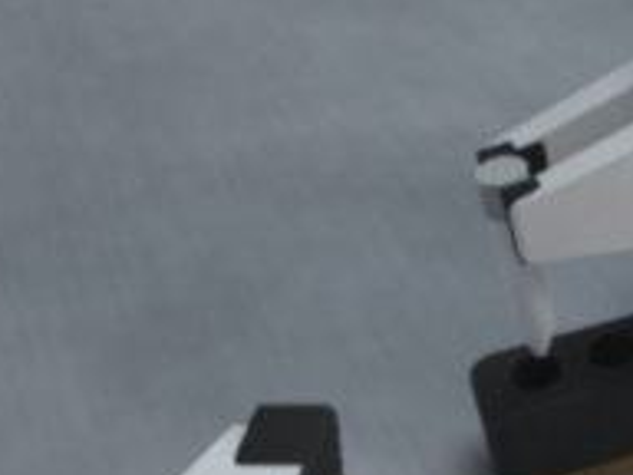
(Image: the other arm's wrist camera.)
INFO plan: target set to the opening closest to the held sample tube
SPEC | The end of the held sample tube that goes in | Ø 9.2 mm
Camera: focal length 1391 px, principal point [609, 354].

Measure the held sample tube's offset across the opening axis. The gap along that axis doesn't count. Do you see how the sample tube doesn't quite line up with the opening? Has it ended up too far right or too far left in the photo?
It's ended up too far right.
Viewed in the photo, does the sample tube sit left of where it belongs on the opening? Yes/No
No
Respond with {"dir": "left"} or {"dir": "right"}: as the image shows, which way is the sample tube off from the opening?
{"dir": "right"}
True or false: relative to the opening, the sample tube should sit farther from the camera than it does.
True
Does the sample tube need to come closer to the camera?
No.
